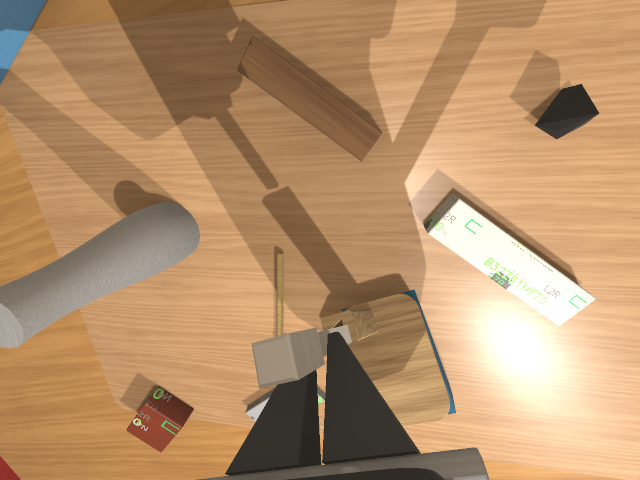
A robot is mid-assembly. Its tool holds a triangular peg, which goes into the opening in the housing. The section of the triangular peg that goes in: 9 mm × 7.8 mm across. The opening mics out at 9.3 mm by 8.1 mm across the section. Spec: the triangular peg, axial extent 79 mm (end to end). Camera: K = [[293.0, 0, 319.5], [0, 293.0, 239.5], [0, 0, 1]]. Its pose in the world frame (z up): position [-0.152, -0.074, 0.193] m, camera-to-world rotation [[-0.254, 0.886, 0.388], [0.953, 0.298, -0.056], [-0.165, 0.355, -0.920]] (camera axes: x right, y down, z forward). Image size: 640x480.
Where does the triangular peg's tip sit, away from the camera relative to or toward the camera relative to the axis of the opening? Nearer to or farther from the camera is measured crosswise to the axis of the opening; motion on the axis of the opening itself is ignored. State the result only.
Toward
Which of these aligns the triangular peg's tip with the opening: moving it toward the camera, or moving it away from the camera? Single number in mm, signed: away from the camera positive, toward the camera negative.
3.6
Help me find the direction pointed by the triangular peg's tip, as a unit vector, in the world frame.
[0.45, 0.32, -0.83]
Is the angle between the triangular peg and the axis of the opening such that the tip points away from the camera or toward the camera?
Away
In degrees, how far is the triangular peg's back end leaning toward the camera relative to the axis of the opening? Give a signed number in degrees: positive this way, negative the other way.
2
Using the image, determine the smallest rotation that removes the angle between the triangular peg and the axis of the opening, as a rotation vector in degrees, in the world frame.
[2, 0, 1]
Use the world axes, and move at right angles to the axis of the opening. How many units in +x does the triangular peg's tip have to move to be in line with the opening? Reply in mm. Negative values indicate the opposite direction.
0.0
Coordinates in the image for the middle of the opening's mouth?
(338,329)
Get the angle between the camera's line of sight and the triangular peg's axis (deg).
16°
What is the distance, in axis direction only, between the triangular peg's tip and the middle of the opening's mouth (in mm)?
2.8 mm
